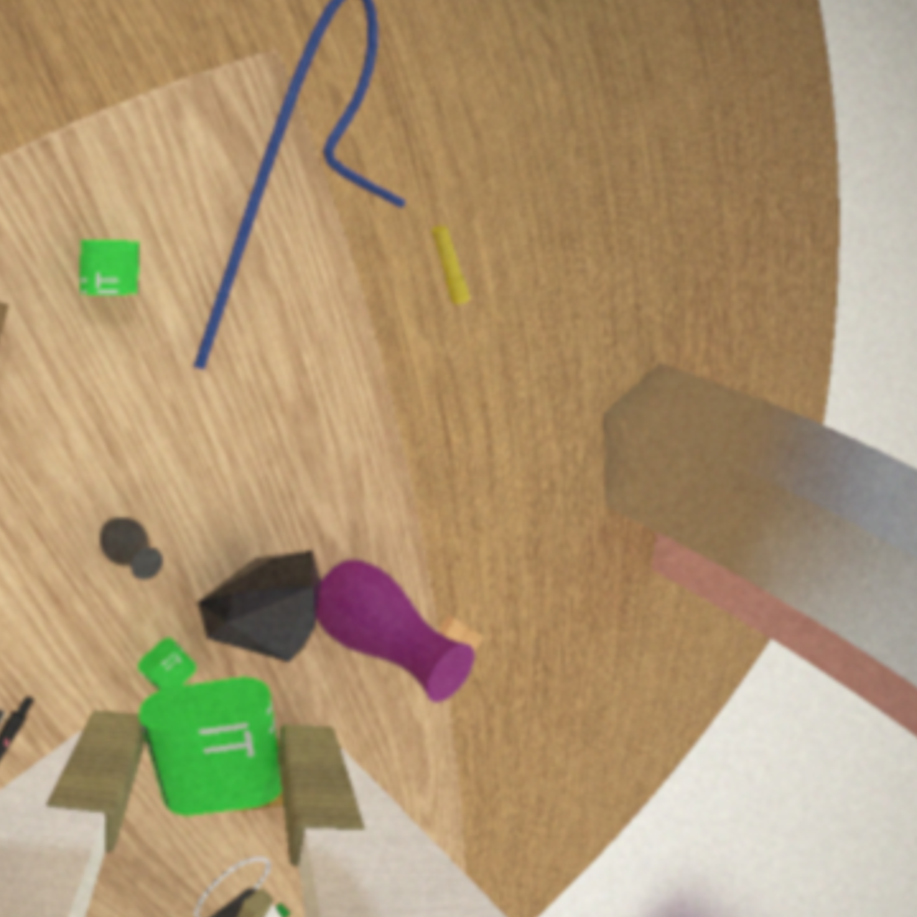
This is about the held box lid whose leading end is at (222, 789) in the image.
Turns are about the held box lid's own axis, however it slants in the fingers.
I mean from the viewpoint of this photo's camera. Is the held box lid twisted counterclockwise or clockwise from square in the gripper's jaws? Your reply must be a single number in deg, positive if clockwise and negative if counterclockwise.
-4

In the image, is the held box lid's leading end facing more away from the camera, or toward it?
Away

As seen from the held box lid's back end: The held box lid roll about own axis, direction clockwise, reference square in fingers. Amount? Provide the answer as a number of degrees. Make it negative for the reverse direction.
-4

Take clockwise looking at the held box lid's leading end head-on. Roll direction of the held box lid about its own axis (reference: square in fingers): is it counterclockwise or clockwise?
Clockwise
